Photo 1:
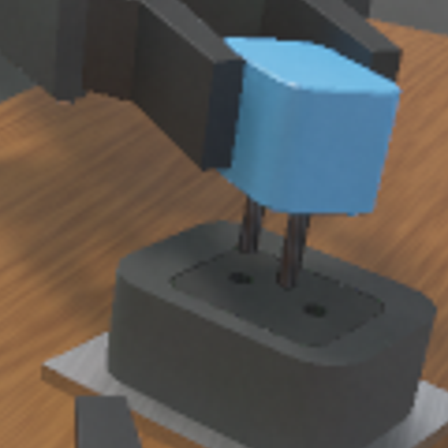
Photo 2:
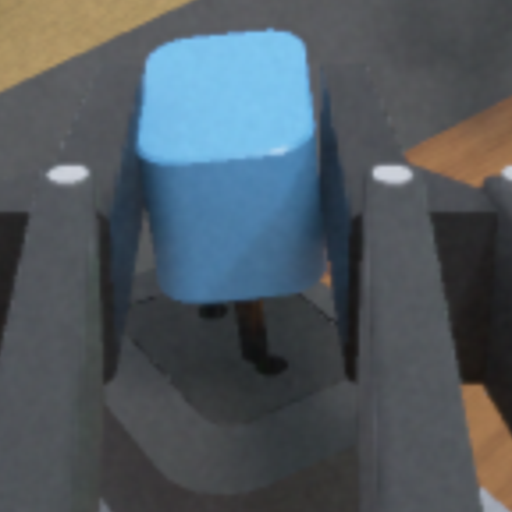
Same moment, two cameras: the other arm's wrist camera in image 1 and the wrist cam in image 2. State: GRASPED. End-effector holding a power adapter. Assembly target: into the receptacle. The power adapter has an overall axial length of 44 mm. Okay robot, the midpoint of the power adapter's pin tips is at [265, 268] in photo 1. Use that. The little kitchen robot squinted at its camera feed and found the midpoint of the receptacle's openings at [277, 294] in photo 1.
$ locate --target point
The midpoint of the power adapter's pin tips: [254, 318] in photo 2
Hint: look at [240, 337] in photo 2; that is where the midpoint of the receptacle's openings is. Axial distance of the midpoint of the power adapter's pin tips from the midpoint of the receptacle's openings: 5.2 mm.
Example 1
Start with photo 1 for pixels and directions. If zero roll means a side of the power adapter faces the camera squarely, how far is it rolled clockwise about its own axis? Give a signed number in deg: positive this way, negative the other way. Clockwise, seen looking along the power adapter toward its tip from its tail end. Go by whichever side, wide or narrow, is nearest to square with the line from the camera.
-30

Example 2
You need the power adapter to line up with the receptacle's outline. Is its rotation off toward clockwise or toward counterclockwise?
It's off toward clockwise.

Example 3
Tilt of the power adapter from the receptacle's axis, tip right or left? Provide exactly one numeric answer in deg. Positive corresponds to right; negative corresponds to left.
-1

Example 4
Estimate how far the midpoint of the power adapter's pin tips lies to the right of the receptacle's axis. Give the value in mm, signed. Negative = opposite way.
-3.3

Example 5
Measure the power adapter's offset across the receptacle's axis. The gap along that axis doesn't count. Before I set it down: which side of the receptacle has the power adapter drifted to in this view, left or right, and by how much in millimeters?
Left, 3.3 millimeters

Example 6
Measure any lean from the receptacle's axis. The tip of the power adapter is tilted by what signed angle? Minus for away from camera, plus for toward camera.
+5°

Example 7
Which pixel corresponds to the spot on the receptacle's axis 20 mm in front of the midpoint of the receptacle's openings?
[292, 207]

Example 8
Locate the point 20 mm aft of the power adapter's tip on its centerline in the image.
[283, 177]

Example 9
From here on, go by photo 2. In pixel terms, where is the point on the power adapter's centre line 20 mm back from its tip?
[241, 219]

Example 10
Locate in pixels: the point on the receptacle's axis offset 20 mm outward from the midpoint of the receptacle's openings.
[234, 235]

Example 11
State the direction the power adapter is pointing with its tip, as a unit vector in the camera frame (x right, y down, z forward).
[0.11, 0.90, 0.43]

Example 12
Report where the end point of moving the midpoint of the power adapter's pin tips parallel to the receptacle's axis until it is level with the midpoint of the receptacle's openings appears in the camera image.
[255, 344]

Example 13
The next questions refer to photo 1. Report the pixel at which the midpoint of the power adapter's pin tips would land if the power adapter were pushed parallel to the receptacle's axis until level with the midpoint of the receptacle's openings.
[261, 290]

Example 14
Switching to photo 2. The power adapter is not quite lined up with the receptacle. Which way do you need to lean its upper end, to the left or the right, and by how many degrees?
To the right, 4°
